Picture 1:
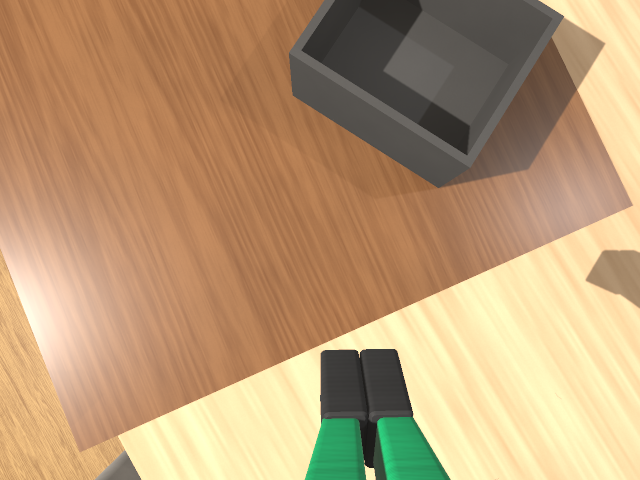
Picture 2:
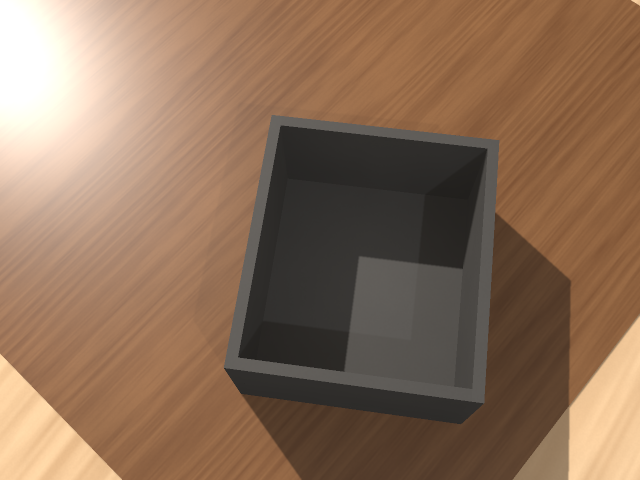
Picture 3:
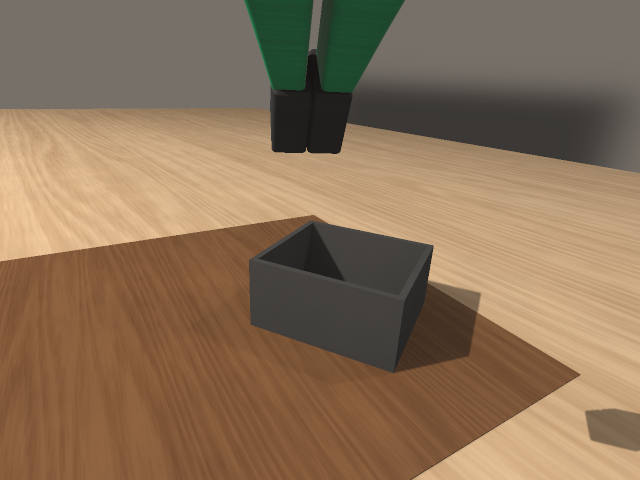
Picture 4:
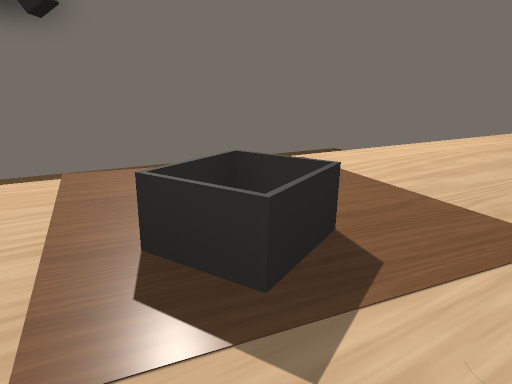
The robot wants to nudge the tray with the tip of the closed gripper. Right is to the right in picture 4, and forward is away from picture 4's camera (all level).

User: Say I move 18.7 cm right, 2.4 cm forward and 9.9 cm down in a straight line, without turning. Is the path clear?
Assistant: Yes
